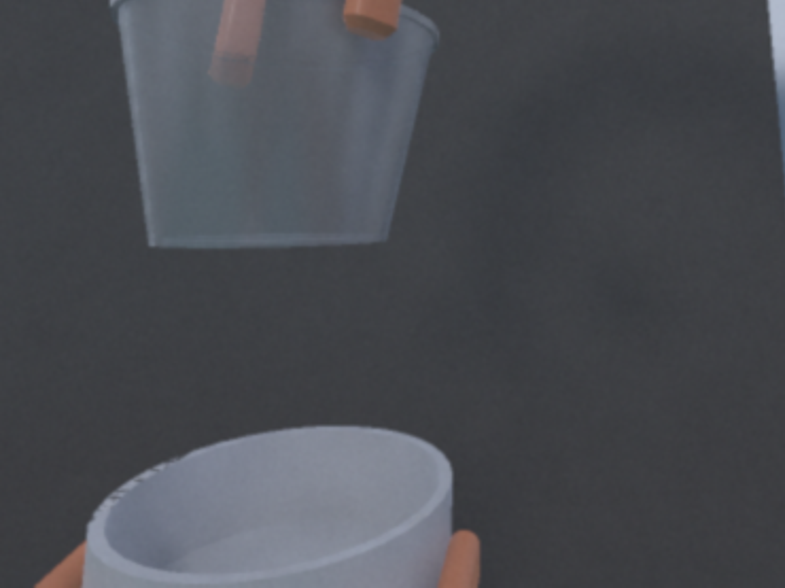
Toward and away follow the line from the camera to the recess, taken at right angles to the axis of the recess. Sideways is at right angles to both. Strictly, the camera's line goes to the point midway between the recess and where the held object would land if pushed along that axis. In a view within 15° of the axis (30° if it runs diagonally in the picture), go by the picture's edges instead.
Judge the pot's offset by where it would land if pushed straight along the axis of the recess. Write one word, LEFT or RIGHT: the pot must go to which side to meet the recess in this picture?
RIGHT
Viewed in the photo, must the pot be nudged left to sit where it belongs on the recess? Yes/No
No
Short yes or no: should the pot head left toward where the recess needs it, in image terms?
No
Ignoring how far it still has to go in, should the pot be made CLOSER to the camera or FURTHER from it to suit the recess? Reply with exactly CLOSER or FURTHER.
CLOSER
